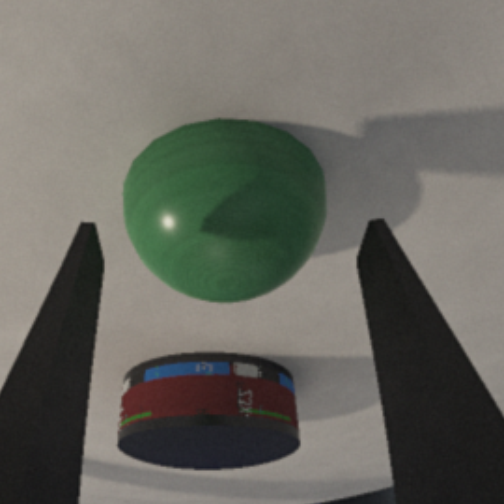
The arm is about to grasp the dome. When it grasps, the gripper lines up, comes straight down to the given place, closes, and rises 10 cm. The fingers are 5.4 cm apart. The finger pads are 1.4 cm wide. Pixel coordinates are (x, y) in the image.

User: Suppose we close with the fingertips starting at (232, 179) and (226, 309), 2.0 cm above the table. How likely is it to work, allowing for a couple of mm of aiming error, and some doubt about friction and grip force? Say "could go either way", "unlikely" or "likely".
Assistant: could go either way
